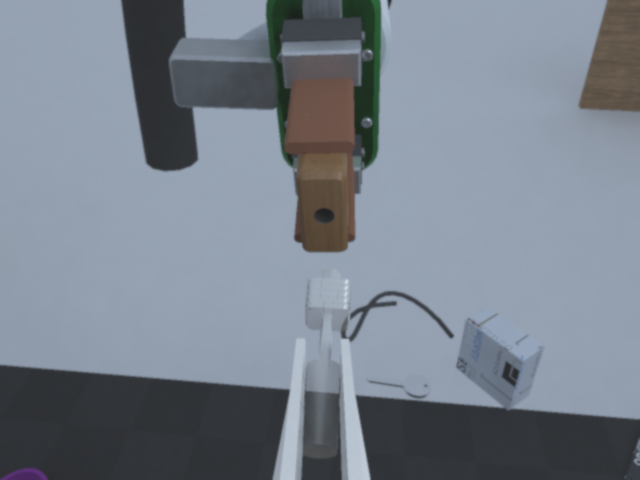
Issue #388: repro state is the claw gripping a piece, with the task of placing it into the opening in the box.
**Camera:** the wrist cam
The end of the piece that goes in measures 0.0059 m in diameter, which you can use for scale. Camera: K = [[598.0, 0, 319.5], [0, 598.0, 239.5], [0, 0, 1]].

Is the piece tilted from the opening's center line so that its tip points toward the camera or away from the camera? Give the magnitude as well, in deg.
5.4 degrees toward
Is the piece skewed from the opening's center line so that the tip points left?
No
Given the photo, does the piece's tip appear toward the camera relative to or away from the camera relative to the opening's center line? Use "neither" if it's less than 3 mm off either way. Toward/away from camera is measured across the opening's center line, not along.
Away
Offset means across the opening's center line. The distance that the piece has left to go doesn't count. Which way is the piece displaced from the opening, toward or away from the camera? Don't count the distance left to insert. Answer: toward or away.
away
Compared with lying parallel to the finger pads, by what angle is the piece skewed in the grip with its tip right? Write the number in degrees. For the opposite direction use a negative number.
3.3
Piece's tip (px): [330, 273]
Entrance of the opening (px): [324, 216]
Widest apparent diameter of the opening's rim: 19 px
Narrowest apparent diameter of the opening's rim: 14 px
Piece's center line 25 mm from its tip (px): [326, 338]
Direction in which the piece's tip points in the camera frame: [0.07, -0.76, 0.65]
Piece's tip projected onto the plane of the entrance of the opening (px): [331, 233]
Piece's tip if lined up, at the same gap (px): [322, 255]
